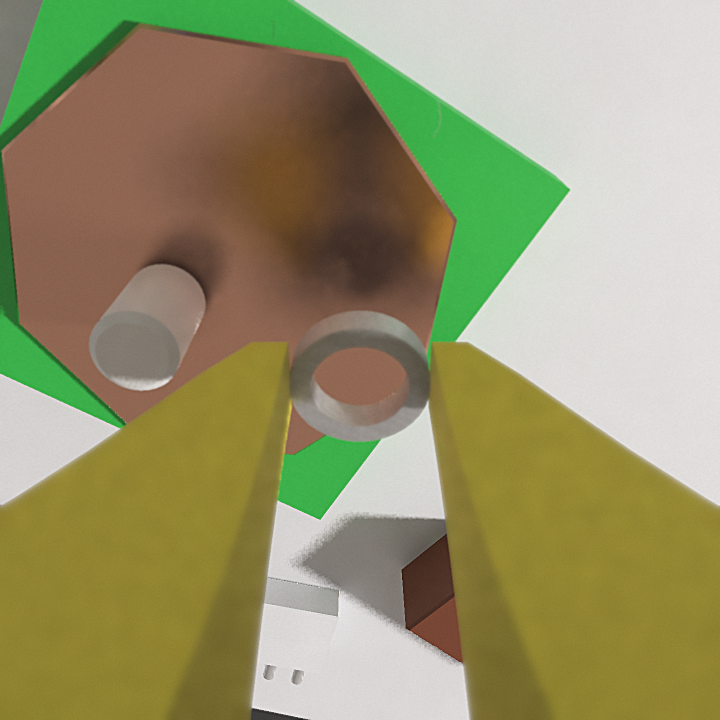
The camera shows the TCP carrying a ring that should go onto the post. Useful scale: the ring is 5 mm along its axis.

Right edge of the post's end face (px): (168, 366)
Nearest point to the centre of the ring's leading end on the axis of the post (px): (129, 359)
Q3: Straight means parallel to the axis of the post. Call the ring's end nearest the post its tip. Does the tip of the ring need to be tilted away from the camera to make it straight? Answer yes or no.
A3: yes
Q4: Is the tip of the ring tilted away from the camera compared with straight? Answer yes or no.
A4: no
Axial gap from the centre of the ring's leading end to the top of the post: 1.2 mm
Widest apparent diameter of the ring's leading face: 135 px
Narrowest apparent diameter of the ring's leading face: 110 px
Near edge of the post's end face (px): (138, 324)
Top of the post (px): (132, 356)
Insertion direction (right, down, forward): [0.00, -0.48, 0.88]
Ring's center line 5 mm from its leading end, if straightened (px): (359, 384)
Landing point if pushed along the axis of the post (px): (359, 364)
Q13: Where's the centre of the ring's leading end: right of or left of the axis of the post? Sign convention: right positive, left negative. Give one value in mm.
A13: +33.8
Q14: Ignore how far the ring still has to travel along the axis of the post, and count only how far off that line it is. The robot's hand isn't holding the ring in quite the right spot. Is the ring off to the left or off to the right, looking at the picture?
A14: It's off to the right.
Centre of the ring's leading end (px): (359, 368)
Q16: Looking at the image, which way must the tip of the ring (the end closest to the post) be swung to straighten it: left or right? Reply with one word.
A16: right
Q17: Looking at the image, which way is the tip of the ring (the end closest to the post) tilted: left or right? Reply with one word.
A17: left
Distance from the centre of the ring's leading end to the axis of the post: 35.4 mm
